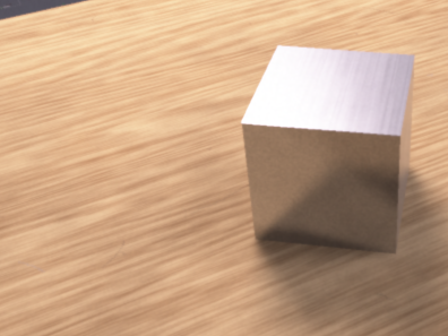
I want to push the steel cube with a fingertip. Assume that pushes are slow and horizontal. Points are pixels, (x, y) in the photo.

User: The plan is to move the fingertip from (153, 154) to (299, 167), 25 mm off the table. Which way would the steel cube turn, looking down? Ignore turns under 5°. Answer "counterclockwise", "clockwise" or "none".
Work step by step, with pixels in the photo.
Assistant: In the photo, it goes mostly right.
The center of mass is at (335, 146).
The push's line passes below the center of mass.
Pushing right, below the center of mass, turns it counterclockwise.
Answer: counterclockwise
